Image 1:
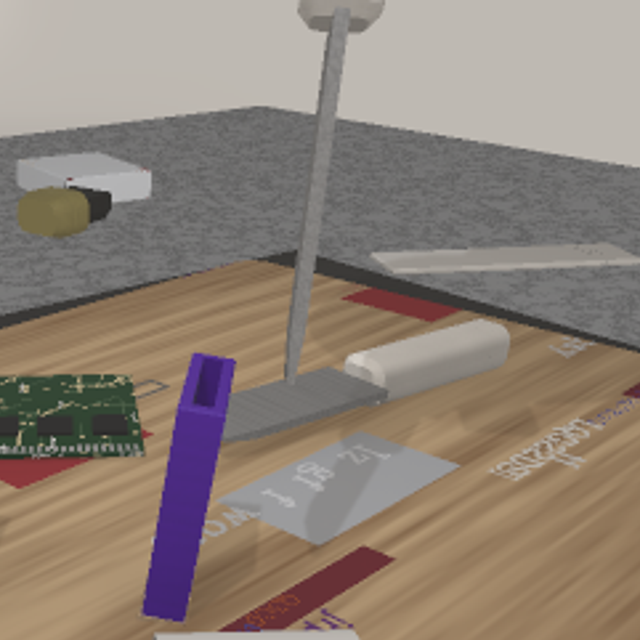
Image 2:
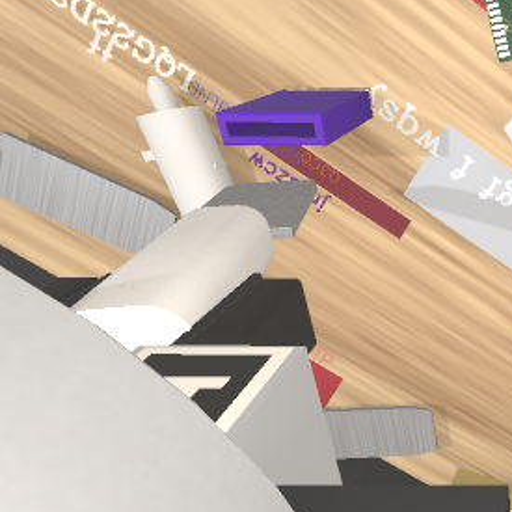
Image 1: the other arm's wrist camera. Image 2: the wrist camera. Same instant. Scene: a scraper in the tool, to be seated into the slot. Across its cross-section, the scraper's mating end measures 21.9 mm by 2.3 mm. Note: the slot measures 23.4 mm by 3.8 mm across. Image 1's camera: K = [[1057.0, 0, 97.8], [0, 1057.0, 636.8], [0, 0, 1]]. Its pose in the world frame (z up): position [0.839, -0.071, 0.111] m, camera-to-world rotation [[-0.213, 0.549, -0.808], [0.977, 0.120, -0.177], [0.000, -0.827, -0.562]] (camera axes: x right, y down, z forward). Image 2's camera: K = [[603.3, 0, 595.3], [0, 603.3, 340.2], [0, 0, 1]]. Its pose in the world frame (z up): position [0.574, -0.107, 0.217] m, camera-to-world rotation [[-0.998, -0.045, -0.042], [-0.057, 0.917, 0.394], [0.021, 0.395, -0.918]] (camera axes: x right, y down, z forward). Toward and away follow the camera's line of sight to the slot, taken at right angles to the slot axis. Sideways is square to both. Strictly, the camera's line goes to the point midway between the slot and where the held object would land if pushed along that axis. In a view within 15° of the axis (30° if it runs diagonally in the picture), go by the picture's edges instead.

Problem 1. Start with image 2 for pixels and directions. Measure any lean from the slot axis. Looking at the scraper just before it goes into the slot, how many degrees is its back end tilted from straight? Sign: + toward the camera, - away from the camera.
+16°

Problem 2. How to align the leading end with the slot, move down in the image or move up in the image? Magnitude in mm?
Up, 12.1 mm

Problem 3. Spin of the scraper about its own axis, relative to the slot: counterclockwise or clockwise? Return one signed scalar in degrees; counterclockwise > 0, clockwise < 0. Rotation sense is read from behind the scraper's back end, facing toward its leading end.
0

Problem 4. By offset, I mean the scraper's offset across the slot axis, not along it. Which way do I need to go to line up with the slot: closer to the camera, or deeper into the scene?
Closer to the camera.

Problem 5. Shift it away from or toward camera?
Toward
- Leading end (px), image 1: (288, 379)
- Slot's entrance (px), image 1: (208, 381)
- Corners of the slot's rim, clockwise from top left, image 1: (203, 357), (223, 360), (214, 408), (191, 404)
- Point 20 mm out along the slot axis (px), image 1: (230, 268)
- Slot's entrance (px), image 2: (271, 129)
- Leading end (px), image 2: (277, 183)
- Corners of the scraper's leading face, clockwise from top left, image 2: (240, 183), (312, 179), (313, 183), (241, 187)
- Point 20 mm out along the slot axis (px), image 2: (234, 146)
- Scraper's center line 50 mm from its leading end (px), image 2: (237, 230)
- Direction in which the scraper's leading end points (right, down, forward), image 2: [-0.29, -0.42, 0.86]
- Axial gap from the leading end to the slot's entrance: 3.1 mm
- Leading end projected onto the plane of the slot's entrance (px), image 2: (282, 180)
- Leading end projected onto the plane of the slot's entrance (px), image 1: (284, 396)

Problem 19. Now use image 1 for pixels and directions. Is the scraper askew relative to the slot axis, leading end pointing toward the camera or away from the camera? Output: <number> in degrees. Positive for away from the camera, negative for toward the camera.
-16

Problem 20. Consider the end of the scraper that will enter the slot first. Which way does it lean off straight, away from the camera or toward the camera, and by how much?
Toward the camera, 16°
